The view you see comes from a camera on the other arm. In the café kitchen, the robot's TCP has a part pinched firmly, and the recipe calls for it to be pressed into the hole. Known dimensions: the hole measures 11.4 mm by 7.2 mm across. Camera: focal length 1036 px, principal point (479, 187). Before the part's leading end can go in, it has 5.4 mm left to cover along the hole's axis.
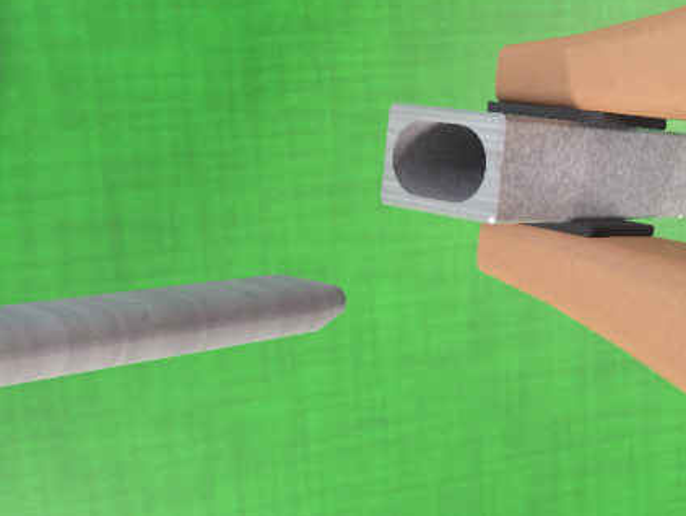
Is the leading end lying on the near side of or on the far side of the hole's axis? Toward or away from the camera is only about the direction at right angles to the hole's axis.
Far side
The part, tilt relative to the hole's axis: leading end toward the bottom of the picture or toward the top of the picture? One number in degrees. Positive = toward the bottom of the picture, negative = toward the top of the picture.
-2
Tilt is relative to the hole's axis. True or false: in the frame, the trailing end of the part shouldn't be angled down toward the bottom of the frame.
True
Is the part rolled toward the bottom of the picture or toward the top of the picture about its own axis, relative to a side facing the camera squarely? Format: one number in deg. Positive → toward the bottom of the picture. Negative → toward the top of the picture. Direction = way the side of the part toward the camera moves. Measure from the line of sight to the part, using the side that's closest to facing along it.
15
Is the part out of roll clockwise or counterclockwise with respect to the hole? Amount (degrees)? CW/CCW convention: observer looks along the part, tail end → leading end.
Counterclockwise, 1°
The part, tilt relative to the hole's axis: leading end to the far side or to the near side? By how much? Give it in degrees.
Near side, 1°
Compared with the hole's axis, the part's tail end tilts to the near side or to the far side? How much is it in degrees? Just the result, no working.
Far side, 1°
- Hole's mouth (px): (437, 160)
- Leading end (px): (327, 297)
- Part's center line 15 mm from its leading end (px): (191, 317)
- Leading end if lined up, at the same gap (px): (398, 159)
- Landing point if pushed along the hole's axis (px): (367, 293)
